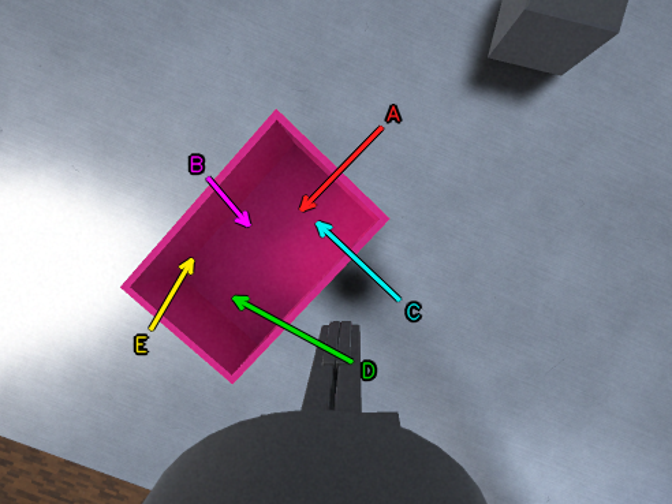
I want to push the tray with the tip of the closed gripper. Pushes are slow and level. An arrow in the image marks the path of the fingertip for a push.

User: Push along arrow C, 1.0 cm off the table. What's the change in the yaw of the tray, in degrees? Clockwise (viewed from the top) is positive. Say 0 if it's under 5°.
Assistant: -24
